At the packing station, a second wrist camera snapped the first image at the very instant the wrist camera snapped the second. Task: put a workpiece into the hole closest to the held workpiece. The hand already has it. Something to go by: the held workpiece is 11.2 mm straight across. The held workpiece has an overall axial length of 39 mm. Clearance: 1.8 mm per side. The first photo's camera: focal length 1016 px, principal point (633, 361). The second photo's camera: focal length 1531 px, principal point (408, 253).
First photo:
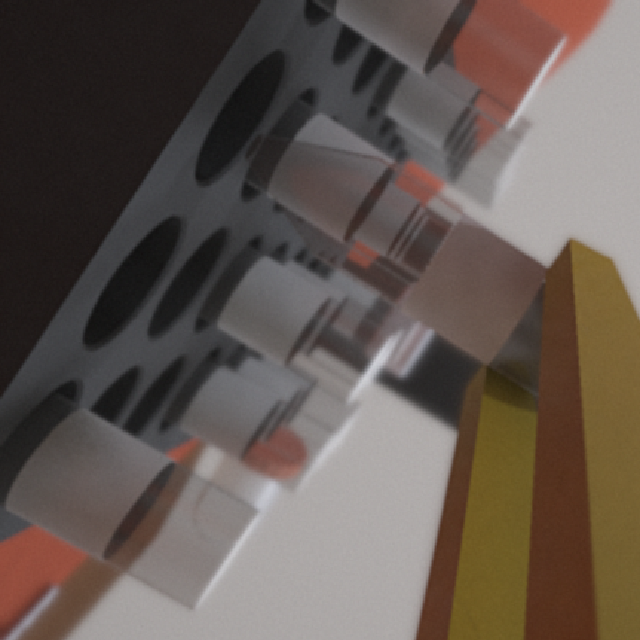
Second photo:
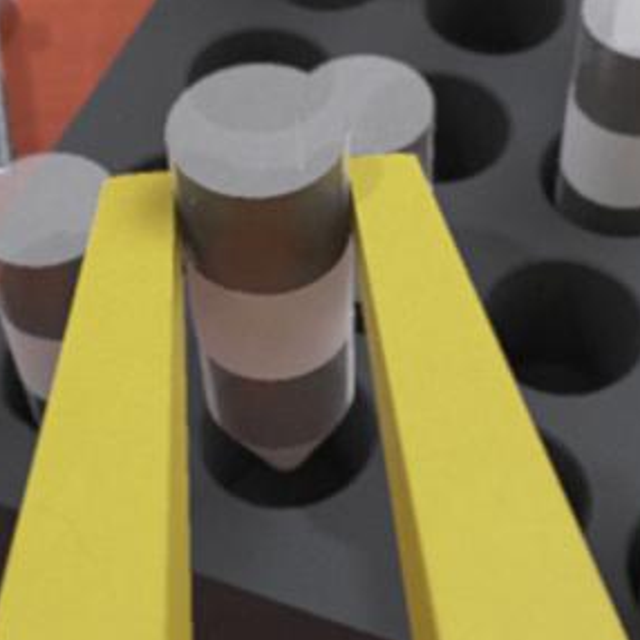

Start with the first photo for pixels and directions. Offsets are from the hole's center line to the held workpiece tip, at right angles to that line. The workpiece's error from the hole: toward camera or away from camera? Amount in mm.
Toward camera, 4.0 mm.
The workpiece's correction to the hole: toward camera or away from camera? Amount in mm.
Away from camera, 4.0 mm.
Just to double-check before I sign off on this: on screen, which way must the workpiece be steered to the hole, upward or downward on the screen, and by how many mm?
Upward, 1.8 mm
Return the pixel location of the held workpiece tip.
(253, 146)
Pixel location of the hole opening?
(244, 118)
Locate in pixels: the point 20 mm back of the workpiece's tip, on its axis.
(438, 265)
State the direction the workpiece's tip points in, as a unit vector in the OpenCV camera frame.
[-0.83, -0.53, -0.18]
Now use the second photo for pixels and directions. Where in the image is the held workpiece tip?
(285, 454)
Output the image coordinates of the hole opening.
(286, 428)
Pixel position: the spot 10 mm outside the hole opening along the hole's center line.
(280, 362)
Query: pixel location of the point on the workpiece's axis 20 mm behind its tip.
(273, 308)
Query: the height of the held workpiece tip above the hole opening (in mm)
3.1
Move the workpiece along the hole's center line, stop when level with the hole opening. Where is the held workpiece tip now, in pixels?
(287, 473)
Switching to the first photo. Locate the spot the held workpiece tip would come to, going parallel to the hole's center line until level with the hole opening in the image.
(224, 127)
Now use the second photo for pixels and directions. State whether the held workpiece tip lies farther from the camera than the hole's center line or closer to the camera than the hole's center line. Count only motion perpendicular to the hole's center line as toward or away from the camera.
Closer
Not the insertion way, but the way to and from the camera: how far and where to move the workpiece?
4.3 mm farther from the camera
